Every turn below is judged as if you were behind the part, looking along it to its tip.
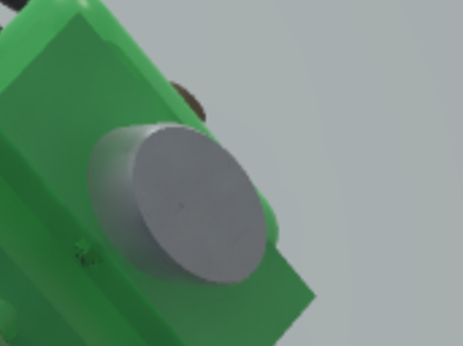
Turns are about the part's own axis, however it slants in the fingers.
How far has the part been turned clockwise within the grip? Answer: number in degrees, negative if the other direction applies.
-10
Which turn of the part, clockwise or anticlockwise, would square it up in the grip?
clockwise
